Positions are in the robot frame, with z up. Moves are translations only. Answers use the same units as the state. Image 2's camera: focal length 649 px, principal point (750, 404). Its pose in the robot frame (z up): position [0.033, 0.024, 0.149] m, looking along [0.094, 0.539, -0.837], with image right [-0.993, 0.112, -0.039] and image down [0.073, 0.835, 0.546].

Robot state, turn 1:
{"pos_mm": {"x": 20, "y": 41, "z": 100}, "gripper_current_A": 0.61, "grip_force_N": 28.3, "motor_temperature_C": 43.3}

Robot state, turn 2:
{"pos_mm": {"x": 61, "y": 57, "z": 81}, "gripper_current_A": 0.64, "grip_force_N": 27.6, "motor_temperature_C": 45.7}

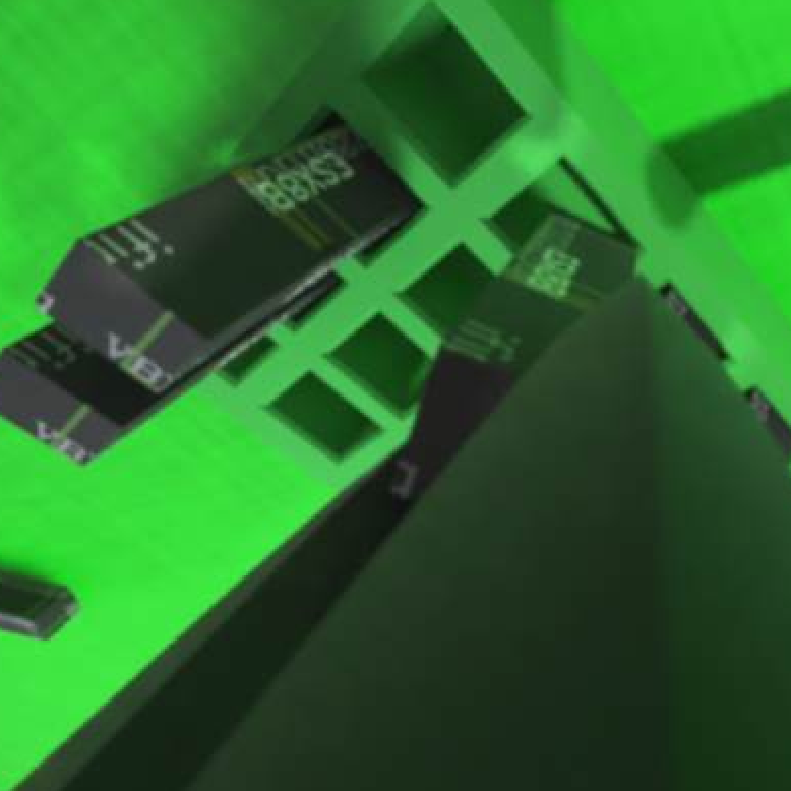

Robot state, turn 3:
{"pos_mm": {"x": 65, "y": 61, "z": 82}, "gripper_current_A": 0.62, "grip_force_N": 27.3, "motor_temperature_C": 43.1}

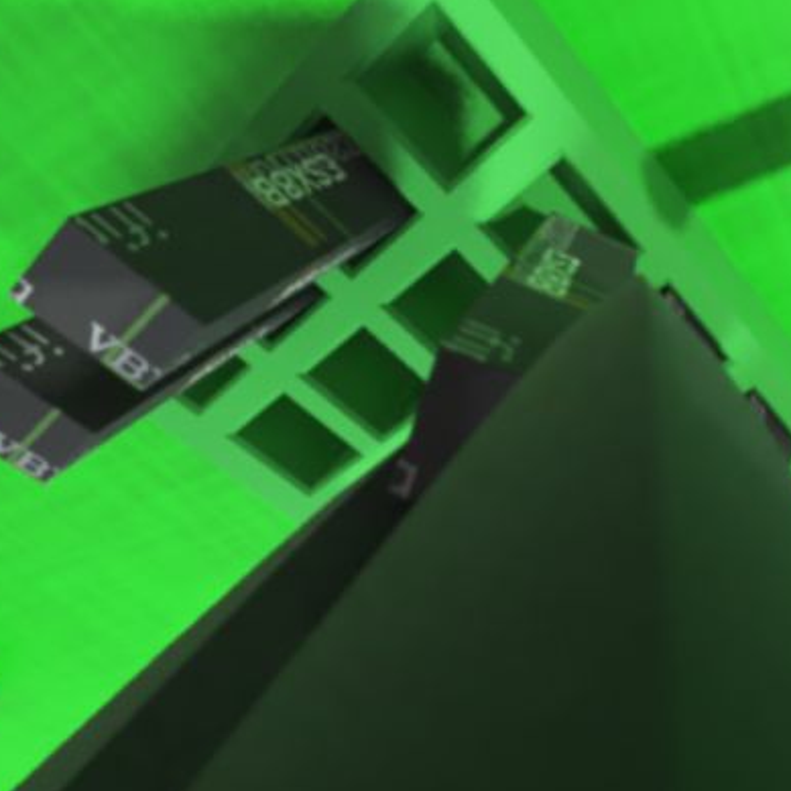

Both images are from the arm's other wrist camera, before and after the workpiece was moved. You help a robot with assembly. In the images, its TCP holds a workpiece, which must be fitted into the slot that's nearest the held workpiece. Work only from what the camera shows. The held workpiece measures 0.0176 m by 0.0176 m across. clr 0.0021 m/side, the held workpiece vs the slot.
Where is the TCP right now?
{"x": 65, "y": 61, "z": 82}
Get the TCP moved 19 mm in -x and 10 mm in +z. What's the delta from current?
{"x": -19, "y": 0, "z": 10}
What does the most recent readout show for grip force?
27.3 N
